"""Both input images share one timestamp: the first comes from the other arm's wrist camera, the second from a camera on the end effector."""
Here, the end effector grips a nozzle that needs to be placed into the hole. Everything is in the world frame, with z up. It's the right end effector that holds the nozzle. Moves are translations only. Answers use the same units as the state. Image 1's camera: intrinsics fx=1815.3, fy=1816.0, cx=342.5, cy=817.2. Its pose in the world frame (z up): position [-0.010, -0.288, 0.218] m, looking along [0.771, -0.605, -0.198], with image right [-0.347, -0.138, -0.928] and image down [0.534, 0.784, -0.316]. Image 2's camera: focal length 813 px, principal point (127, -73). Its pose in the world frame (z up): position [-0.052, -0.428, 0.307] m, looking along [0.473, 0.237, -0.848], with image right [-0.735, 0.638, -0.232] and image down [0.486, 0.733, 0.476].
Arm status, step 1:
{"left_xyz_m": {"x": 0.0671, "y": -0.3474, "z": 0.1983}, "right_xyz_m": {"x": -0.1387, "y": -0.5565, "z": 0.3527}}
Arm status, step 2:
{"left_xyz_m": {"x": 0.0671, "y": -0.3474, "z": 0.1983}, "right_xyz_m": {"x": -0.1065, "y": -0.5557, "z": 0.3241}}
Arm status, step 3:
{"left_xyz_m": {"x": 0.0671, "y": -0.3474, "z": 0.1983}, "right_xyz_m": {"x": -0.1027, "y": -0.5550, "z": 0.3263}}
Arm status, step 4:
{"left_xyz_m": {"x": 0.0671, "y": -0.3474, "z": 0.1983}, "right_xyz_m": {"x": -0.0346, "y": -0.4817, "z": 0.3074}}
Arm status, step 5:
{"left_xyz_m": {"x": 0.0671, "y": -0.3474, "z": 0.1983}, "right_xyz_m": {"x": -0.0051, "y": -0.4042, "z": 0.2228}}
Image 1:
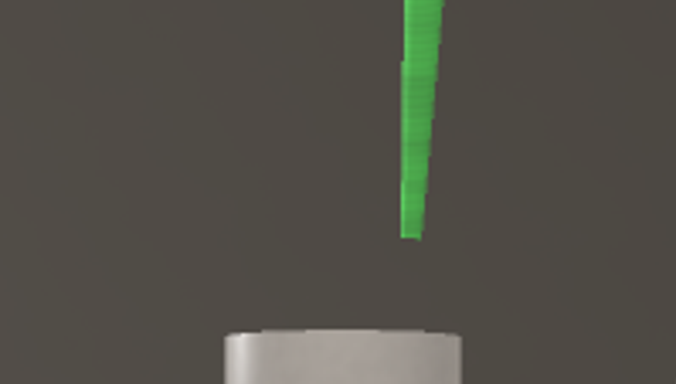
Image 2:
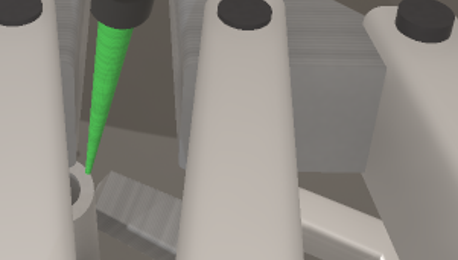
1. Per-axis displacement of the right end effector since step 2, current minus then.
{"x": 0.1014, "y": 0.1515, "z": -0.1013}
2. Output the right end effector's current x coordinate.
-0.0051 m
